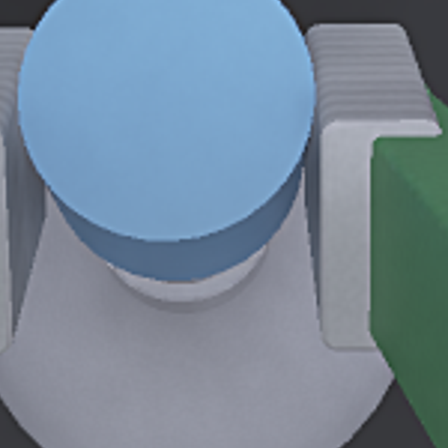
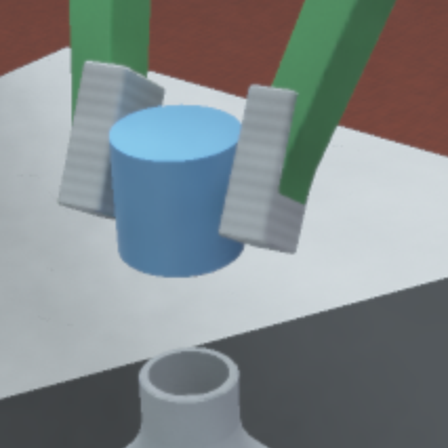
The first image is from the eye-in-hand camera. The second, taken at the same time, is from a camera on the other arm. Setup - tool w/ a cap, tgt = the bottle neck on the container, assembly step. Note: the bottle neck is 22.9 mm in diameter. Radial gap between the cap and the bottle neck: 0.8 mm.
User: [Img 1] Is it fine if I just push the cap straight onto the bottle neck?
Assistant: Yes. It's lined up and straight, so slide it straight on.
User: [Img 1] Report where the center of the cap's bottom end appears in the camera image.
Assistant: (176, 152)
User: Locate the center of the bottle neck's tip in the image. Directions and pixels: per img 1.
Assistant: (182, 208)
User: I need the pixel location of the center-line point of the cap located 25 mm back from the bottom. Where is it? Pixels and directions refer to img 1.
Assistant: (166, 94)
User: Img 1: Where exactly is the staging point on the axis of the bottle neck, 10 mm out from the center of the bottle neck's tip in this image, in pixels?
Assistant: (179, 193)
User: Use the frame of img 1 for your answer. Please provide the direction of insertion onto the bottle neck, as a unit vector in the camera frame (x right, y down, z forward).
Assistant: [0.01, 0.32, 0.95]
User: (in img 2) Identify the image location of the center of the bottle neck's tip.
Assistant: (188, 373)
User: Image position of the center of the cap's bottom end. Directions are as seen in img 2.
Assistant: (181, 246)
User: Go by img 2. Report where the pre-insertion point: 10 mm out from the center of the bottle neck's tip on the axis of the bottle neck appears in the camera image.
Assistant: (187, 335)
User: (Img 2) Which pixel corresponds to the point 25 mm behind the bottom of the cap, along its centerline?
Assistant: (176, 136)
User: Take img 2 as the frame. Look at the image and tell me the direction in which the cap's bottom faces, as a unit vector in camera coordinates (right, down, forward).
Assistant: [0.05, 0.77, 0.63]
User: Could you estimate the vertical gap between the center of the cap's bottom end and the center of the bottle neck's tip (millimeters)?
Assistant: 32.3 mm
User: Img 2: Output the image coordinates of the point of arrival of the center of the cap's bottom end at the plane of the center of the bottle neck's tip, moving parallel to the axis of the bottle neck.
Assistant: (186, 373)
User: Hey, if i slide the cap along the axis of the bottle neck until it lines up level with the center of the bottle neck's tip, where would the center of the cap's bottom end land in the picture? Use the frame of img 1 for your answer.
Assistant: (185, 206)
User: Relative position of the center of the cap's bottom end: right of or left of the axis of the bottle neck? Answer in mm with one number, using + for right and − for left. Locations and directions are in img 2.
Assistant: -0.4
